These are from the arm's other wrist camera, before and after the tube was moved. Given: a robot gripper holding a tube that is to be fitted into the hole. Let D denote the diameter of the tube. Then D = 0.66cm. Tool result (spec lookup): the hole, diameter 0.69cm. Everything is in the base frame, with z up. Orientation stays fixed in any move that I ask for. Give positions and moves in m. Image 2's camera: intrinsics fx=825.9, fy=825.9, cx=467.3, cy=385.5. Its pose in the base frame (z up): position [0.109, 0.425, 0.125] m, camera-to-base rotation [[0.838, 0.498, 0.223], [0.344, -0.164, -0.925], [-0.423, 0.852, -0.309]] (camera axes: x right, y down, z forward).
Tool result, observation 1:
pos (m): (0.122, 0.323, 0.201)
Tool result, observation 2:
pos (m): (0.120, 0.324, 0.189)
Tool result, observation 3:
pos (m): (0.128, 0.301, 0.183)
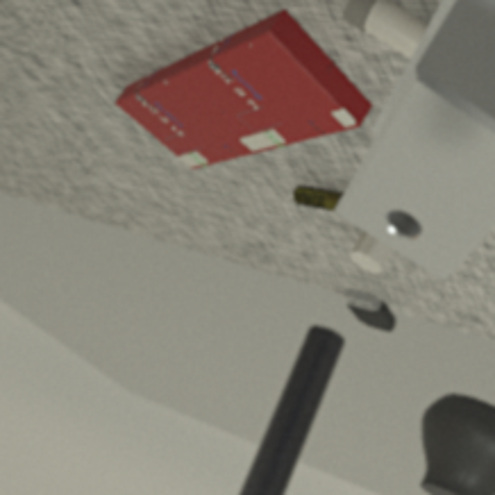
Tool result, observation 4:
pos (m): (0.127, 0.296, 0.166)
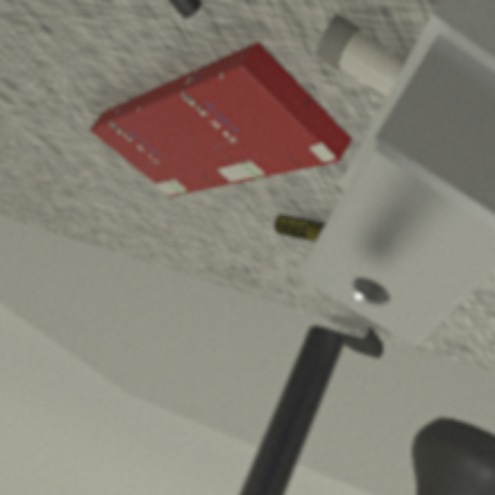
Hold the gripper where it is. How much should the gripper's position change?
(0.000, 0.000, 0.000)
